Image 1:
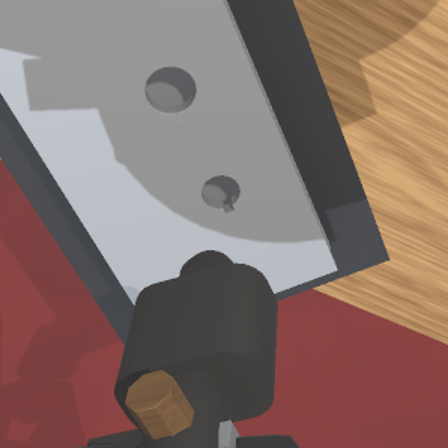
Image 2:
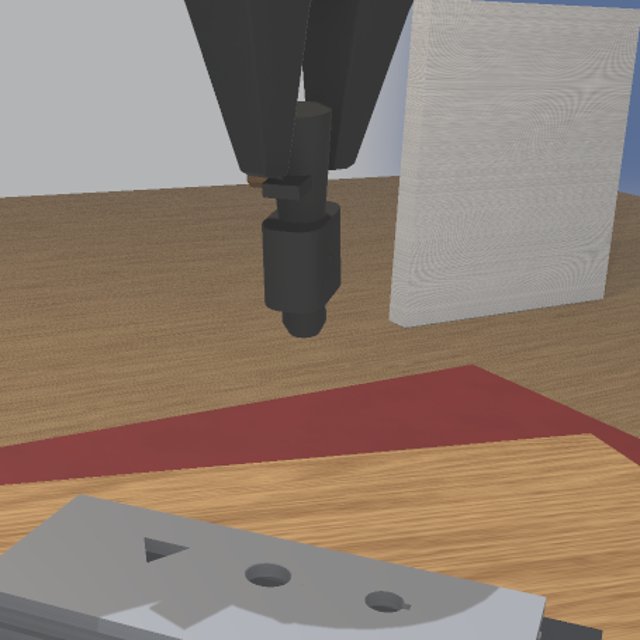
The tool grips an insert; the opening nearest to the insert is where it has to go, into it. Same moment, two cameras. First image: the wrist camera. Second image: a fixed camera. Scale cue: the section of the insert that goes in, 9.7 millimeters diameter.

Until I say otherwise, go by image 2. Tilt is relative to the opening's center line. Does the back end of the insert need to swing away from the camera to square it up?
Yes

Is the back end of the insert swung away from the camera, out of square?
No

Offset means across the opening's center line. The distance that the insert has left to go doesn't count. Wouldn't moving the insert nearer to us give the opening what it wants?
Yes

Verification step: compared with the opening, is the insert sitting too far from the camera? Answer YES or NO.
YES

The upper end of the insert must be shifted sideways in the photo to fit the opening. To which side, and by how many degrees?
Right, 4°

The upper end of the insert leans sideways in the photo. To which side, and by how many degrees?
Left, 4°

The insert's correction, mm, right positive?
-5.3 mm

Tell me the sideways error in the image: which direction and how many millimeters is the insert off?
Right, 5.3 mm

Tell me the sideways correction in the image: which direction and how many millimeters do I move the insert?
Left, 5.3 mm
